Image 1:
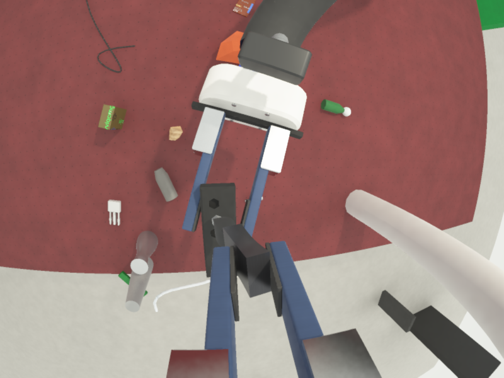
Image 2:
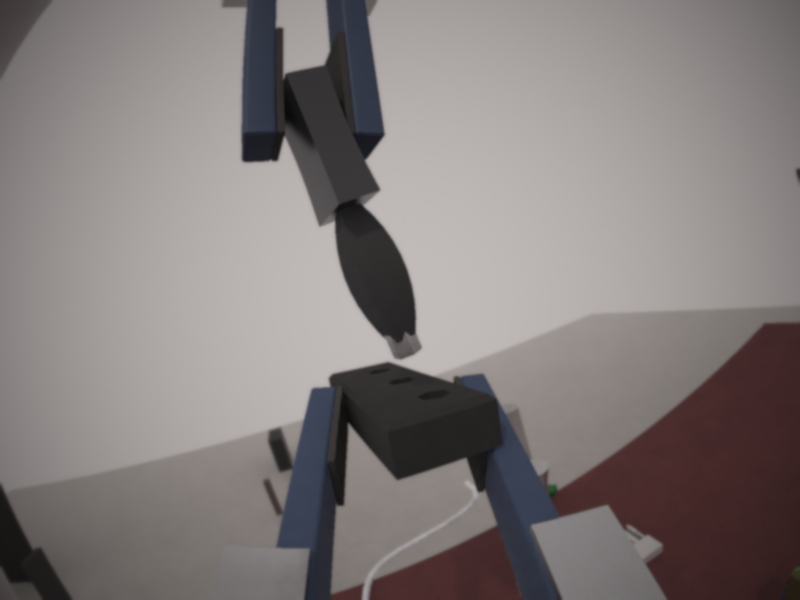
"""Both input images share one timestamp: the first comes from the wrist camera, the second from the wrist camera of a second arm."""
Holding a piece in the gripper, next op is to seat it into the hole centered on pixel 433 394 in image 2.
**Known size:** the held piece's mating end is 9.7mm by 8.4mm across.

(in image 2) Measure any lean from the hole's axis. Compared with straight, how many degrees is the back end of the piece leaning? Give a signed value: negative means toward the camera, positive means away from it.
-5.7°

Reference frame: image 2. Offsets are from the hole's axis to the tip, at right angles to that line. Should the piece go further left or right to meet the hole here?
right

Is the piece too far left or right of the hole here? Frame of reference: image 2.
left

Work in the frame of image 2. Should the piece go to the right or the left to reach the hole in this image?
The right

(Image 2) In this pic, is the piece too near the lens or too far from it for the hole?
Too far

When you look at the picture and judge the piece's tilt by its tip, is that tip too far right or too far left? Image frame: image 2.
The tip is too far right.

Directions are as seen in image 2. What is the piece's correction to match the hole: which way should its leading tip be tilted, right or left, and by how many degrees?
Left, 12.9 degrees
